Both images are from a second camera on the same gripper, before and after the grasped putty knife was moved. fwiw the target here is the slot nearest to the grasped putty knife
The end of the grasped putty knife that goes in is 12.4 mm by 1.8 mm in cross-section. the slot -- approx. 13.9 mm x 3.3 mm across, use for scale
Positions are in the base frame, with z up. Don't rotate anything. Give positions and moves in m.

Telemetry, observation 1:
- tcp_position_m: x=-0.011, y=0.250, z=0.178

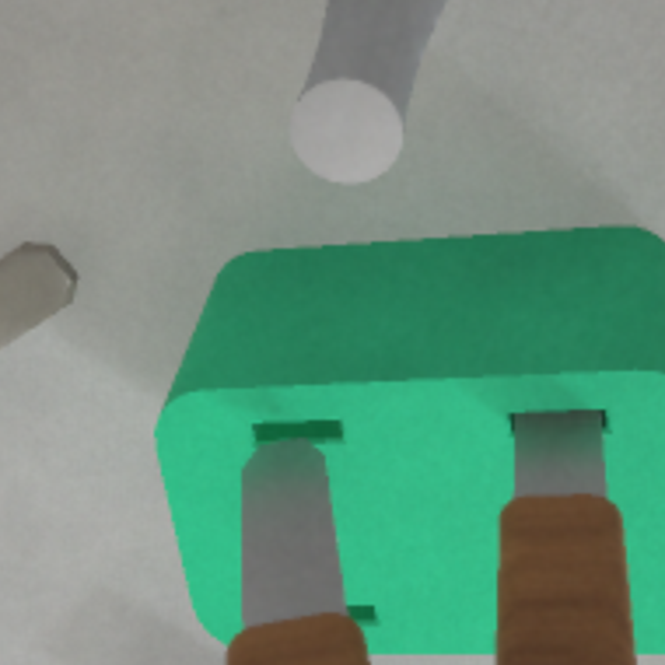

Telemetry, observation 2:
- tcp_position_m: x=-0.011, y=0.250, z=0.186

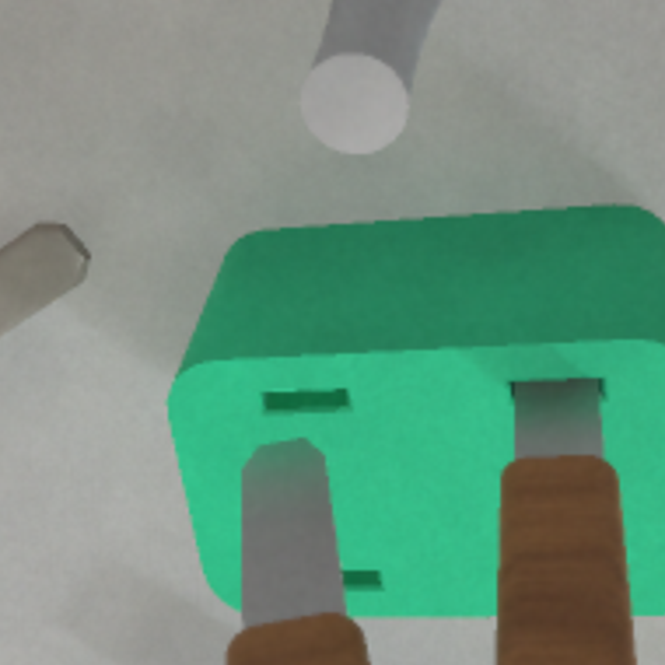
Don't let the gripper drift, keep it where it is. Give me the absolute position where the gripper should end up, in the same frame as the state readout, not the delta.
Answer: x=-0.011, y=0.250, z=0.186
